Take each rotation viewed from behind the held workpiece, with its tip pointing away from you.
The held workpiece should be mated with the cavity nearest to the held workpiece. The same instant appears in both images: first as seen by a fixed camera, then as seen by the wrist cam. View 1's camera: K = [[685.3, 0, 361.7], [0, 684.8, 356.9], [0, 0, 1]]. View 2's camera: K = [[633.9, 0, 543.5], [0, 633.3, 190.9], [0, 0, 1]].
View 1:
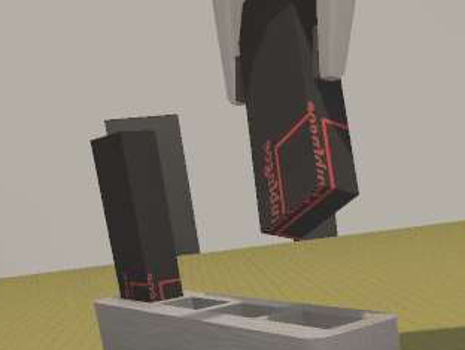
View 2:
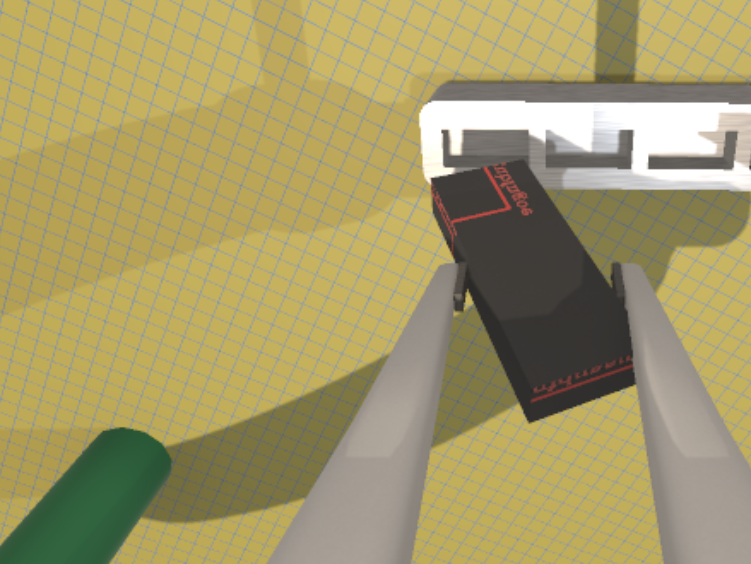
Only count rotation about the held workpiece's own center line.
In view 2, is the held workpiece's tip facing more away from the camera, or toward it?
away
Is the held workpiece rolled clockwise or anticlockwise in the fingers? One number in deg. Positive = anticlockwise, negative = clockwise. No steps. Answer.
-4
